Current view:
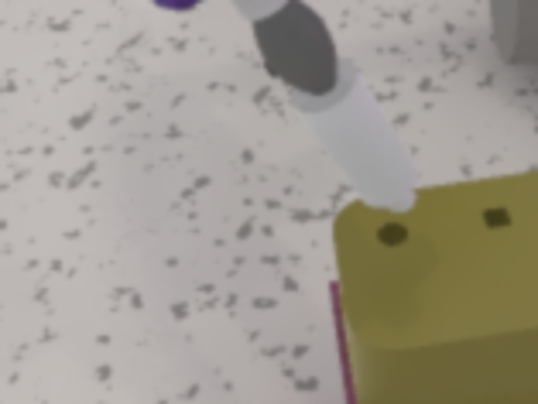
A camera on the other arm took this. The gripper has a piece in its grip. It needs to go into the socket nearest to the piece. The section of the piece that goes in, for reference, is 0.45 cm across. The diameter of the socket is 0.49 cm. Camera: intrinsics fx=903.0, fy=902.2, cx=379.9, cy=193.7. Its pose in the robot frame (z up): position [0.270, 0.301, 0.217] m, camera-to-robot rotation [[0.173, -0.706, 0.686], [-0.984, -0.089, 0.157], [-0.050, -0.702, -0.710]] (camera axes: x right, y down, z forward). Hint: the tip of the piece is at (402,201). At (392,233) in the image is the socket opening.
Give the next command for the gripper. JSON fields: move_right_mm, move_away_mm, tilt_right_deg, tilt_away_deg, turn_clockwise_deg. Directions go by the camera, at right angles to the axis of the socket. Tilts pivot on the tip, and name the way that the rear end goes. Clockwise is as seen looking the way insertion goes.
{"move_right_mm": -1.8, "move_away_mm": 2.2, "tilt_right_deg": 21, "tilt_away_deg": 5, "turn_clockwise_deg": 0}
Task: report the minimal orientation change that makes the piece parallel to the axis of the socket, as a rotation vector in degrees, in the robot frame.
[20, 9, 0]
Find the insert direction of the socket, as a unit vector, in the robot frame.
[0.00, 0.00, -1.00]
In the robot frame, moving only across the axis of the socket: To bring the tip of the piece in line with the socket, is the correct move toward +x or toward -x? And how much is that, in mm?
+x, 1.8 mm
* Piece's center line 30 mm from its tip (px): (311,67)
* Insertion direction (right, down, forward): [0.05, 0.70, 0.71]
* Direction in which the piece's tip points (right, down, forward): [0.40, 0.58, 0.71]
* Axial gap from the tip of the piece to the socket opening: 9.7 mm
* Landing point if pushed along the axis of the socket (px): (404,243)
